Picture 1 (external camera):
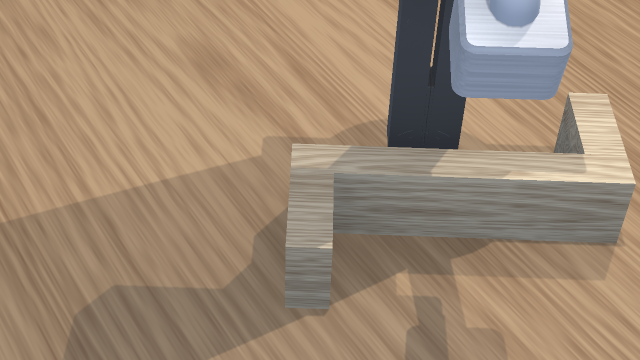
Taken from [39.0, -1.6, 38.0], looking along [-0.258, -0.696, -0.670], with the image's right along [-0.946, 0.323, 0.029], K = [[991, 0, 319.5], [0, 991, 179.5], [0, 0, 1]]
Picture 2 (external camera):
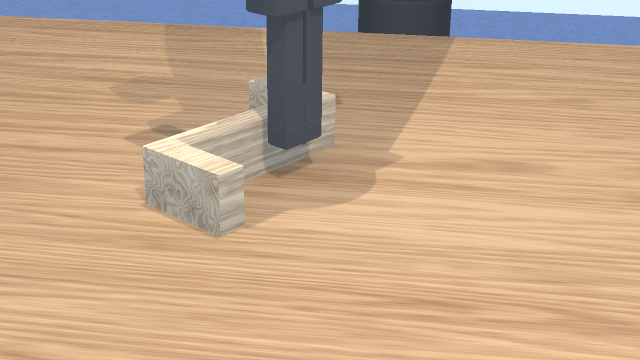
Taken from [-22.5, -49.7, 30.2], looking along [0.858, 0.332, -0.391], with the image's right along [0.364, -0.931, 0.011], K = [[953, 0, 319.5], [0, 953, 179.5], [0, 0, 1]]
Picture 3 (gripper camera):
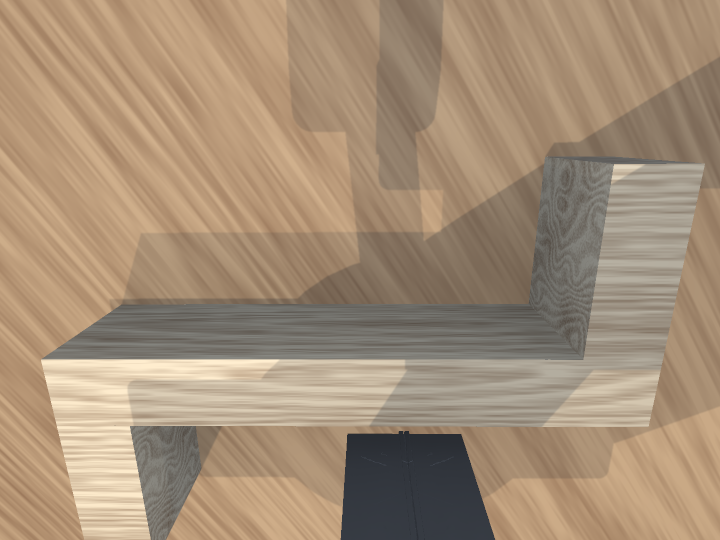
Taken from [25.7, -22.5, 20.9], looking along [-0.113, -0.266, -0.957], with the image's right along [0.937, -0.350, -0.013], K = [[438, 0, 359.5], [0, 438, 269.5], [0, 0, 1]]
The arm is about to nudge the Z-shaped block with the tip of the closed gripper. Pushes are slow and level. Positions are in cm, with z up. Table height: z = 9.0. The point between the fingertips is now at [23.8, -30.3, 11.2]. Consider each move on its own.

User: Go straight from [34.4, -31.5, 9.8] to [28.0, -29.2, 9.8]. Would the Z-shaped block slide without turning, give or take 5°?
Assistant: Yes

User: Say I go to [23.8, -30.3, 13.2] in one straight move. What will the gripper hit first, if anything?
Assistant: Nothing

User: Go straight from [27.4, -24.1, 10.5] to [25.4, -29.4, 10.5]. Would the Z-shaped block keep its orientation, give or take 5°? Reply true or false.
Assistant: false

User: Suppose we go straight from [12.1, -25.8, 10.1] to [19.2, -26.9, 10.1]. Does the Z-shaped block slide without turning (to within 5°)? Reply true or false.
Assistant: true

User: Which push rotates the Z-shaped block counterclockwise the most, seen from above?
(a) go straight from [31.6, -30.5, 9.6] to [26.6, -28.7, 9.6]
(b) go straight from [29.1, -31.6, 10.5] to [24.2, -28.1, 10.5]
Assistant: (b)

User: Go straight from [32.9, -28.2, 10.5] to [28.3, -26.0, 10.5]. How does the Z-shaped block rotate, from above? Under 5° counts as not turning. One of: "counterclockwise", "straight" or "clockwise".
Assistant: counterclockwise

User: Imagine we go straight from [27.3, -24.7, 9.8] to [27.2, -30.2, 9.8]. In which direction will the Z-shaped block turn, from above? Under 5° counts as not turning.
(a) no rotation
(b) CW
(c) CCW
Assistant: b

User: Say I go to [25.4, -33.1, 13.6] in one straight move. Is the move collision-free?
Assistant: Yes.

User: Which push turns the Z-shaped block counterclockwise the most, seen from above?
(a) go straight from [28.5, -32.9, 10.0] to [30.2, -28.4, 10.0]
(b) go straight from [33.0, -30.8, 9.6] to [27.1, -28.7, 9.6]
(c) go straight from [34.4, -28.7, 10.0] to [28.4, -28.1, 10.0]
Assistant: (a)

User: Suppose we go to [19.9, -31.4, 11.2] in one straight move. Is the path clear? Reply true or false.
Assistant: true

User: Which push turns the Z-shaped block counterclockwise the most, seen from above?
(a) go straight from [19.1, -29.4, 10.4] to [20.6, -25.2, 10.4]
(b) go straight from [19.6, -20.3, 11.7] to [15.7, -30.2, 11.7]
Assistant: (b)
